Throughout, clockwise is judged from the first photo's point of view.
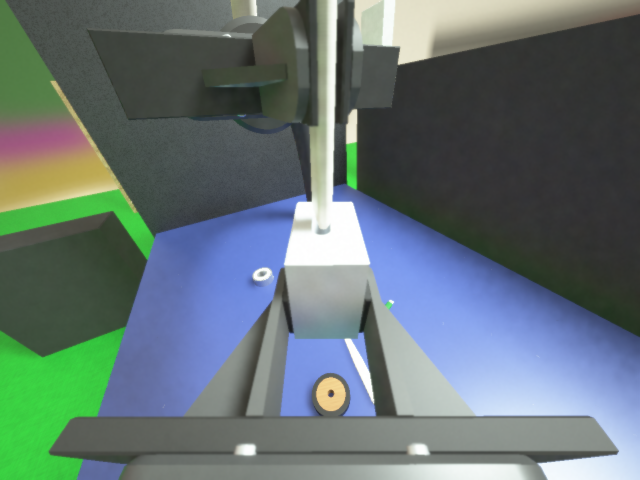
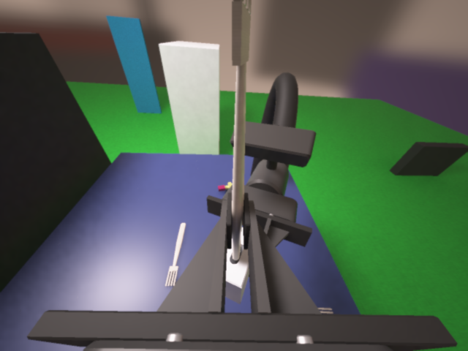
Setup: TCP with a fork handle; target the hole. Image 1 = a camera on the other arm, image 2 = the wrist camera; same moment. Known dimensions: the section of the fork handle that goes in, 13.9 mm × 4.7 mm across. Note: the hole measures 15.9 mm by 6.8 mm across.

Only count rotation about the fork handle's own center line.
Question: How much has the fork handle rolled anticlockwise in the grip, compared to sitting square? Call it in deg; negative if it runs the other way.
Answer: -9
